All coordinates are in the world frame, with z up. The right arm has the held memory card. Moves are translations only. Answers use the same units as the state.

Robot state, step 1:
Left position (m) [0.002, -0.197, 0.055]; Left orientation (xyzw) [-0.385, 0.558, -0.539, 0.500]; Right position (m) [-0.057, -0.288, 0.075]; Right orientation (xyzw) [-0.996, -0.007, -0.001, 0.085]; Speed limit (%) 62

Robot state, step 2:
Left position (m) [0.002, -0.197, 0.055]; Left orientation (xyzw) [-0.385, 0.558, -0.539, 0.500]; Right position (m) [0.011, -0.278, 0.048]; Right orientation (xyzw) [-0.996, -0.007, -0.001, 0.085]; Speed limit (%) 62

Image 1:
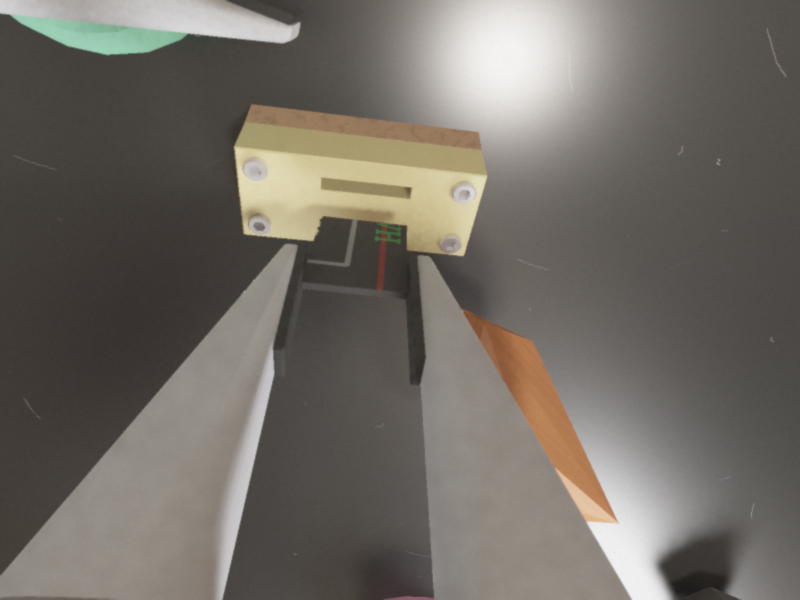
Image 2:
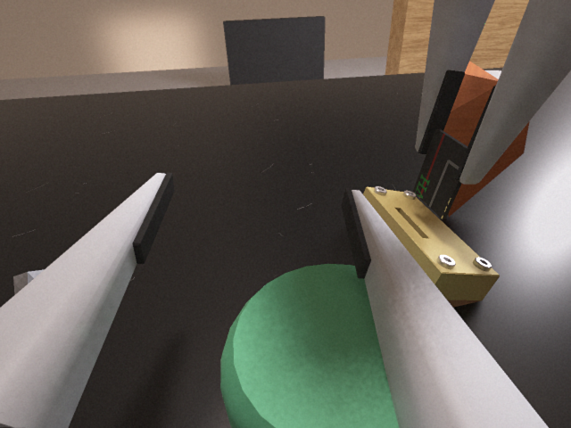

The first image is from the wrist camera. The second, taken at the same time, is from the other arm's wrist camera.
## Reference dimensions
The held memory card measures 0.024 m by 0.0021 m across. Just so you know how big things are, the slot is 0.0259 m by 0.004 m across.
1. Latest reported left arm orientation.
[-0.385, 0.558, -0.539, 0.500]

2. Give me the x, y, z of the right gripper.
[0.011, -0.278, 0.048]
